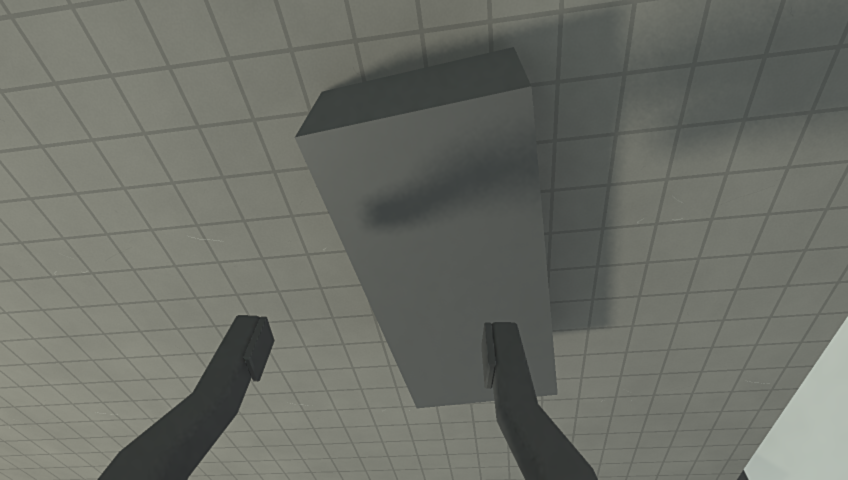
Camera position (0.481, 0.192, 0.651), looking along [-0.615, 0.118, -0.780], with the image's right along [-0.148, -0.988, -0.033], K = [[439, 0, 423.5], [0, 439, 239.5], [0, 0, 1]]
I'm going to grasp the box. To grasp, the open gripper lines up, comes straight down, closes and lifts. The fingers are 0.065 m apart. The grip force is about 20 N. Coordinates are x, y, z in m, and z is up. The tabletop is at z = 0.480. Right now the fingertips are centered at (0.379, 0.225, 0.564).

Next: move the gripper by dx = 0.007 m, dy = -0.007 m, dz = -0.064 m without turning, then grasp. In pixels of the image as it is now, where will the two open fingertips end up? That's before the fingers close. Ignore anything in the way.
(329, 194) and (488, 197)

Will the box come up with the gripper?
No.

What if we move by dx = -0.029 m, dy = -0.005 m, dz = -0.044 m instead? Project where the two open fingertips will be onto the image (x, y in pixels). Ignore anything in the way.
(338, 292) and (491, 295)

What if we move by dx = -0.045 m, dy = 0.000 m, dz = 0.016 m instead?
(305, 449) and (494, 455)

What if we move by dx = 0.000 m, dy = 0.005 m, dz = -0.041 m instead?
(291, 245) and (461, 248)

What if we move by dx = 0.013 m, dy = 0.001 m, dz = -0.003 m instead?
(256, 292) and (476, 298)

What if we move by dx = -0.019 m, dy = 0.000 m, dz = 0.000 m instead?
(292, 365) and (486, 370)

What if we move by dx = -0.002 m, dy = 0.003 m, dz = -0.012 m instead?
(275, 304) and (469, 309)

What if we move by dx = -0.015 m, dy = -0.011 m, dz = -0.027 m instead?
(336, 297) and (511, 301)
